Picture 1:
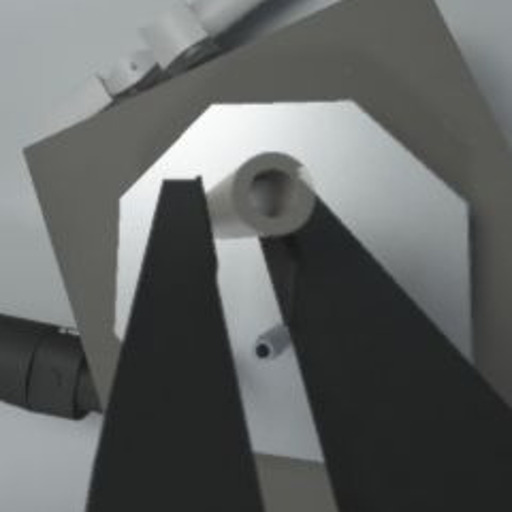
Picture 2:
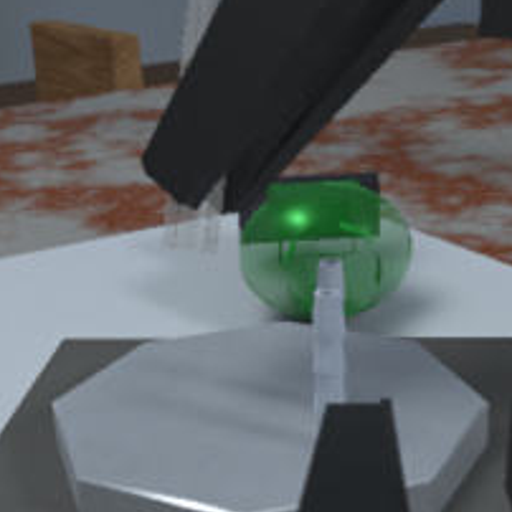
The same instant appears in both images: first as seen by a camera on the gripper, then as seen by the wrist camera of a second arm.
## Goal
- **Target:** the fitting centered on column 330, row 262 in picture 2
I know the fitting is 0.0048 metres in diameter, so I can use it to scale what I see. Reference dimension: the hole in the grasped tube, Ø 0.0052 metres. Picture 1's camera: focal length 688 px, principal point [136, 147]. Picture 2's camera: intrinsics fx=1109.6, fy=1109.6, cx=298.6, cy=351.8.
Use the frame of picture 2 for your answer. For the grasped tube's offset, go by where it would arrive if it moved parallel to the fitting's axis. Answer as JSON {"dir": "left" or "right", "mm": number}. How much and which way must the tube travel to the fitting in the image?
{"dir": "right", "mm": 22.8}

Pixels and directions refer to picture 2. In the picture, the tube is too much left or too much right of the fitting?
Too much left

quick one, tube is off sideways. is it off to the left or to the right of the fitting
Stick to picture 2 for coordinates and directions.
to the left

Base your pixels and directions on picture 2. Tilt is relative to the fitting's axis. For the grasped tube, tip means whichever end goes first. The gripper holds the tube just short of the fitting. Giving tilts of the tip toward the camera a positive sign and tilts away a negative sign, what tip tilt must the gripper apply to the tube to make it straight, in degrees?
-18°

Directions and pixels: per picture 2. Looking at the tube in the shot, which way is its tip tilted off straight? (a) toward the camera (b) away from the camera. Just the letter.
a

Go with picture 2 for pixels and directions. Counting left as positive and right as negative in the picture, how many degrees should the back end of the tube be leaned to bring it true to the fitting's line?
9°

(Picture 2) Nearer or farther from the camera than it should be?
farther
